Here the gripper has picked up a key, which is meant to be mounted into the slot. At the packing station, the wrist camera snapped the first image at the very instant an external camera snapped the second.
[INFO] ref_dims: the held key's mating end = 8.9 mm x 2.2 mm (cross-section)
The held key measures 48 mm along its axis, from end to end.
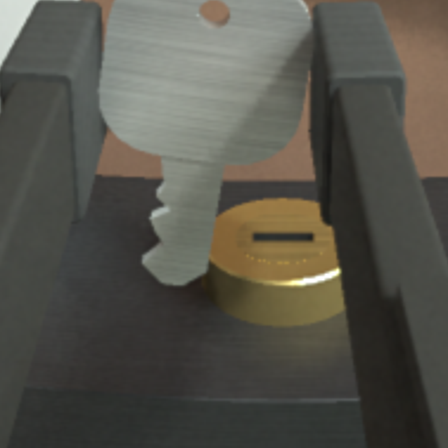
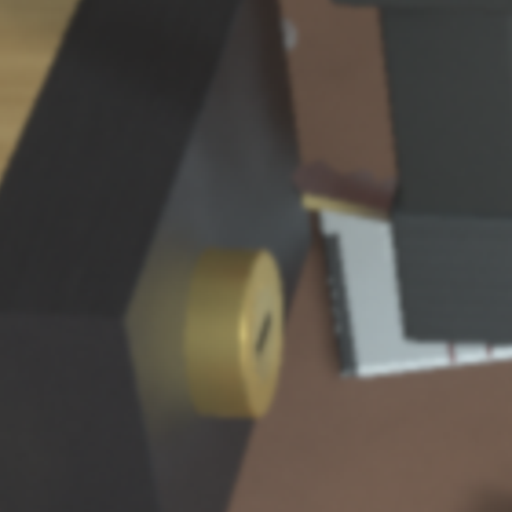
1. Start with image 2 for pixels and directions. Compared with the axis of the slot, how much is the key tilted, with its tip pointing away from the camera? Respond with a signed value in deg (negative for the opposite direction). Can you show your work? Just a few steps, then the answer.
If it were straight, the key would be seen about 77° from end-on
It's seen about 73° from end-on
Its rear end leans 77 - 73 = 4° nearer to the camera, so its tip points further from the camera
=> 4

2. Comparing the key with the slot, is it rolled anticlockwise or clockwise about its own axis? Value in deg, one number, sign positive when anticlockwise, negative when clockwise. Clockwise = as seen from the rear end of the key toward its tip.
2

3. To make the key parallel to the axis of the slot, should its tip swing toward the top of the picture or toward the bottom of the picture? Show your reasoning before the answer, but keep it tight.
Tip at [294, 178]
10 mm back along its center line: [358, 191]
If it were straight, that would be at [360, 181]
The difference has a component of 10.0 px toward the bottom of the picture
At about 6.76 px/mm, that's 10.0 / 6.76 = 1.5 mm
Its rear end leans asin(1.5 / 10) = 9° that way, so its tip points toward the top of the picture
=> Down
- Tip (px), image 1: [172, 280]
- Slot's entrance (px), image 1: [283, 237]
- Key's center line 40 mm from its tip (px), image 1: [211, 27]
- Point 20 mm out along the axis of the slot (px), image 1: [285, 130]
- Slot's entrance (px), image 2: [263, 334]
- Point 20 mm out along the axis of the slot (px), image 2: [394, 341]
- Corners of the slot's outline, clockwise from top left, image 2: [268, 307], [270, 321], [258, 361], [255, 347]
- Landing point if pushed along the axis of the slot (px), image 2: [270, 177]
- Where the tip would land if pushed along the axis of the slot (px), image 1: [172, 299]

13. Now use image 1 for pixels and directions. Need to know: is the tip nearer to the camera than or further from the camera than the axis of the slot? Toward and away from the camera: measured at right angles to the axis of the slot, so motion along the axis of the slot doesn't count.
Nearer

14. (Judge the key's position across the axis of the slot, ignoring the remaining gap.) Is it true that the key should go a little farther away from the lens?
Yes
